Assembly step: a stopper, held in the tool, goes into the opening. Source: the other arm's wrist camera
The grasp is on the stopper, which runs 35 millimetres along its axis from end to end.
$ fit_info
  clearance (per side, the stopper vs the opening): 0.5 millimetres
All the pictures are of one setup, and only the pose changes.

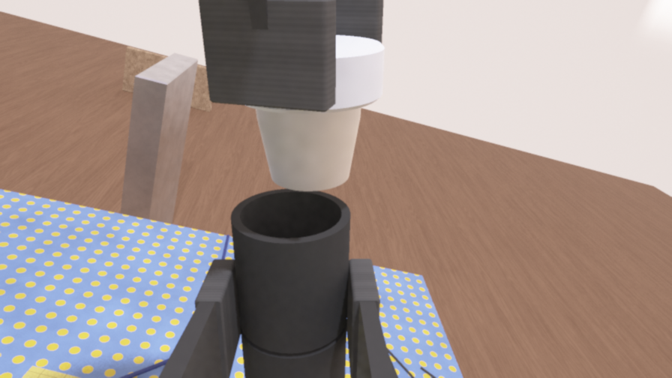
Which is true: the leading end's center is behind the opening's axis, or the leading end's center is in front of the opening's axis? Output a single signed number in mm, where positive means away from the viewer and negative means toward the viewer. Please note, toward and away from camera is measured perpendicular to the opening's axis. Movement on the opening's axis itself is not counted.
4.0
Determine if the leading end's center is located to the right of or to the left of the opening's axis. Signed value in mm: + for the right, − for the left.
5.4
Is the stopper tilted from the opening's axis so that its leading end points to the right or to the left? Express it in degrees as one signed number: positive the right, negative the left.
1

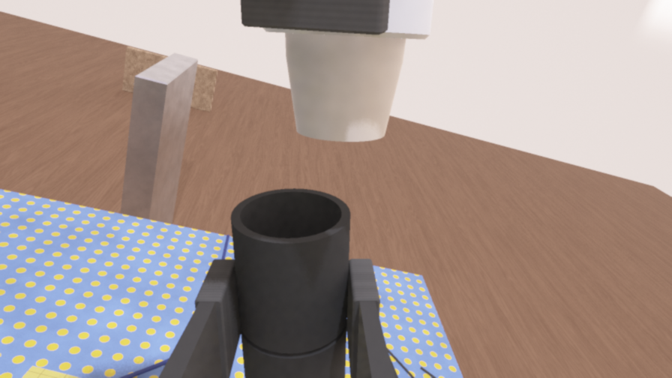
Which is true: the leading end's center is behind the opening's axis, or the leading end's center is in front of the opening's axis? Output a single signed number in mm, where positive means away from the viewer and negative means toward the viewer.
-6.0
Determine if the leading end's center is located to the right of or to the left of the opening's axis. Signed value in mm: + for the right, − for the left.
12.8
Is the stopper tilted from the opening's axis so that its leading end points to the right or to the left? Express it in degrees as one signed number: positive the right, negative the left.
-2

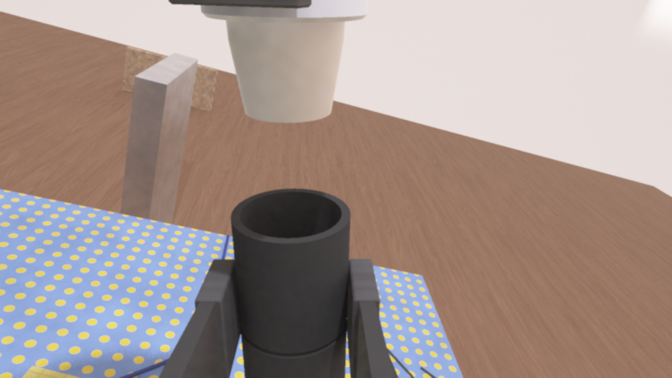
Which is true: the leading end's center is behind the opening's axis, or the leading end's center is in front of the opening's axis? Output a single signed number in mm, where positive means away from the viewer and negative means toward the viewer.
0.0
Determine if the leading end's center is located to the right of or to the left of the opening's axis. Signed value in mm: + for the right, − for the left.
0.0
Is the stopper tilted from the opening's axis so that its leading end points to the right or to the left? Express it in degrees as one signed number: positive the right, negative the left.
0

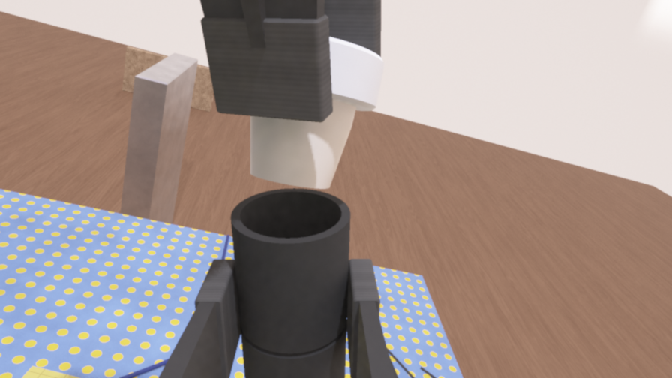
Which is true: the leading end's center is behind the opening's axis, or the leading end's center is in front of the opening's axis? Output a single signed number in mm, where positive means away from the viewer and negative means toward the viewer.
0.4
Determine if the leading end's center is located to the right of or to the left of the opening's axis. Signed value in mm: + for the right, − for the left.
0.0
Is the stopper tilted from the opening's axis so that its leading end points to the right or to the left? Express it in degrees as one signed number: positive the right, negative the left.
-12

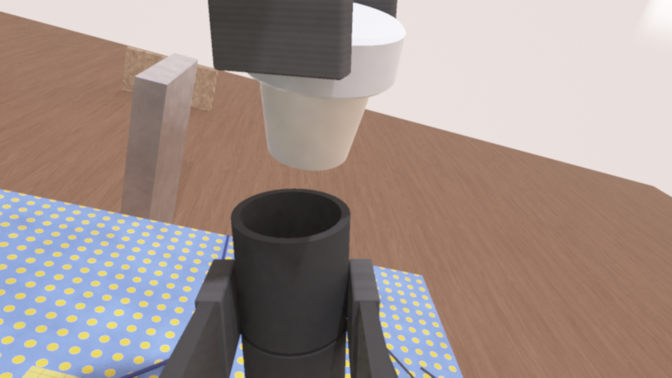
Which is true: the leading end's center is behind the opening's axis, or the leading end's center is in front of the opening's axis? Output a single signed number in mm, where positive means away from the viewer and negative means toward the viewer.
3.2
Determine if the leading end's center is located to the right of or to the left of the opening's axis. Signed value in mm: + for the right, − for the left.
4.8
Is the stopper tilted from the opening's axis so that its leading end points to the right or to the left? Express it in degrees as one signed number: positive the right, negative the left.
-6

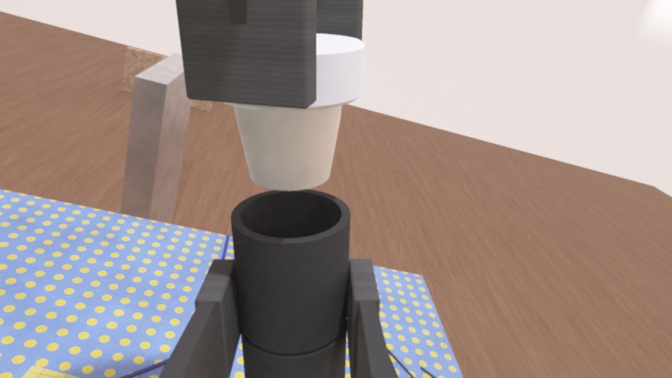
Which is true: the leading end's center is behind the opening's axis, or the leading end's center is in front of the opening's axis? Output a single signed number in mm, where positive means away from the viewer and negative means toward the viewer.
2.8
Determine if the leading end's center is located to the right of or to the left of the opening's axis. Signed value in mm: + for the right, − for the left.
0.0
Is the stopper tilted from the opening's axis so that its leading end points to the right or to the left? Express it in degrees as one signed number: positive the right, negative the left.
0

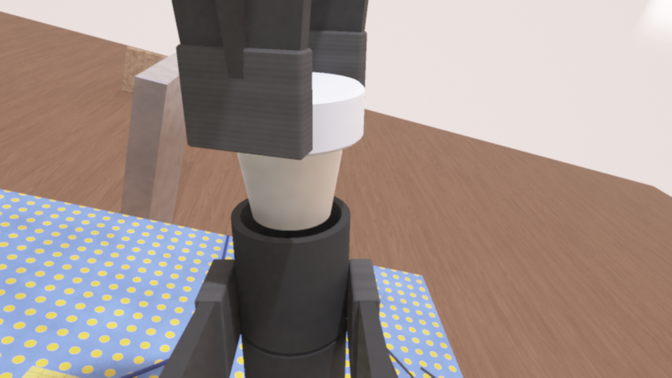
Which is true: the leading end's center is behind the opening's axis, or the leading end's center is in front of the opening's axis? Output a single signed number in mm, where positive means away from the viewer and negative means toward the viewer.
0.0
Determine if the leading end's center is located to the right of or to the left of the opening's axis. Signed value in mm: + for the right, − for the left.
0.2
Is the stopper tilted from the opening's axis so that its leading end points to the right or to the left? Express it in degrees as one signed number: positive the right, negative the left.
0

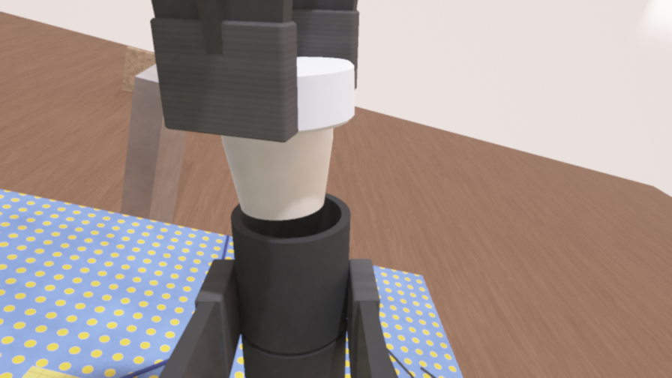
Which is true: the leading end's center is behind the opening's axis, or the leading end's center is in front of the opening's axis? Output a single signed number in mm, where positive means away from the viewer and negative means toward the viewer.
-5.4
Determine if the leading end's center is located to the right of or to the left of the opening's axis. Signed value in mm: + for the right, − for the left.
-2.2
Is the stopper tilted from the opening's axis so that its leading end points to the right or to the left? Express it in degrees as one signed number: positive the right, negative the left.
2
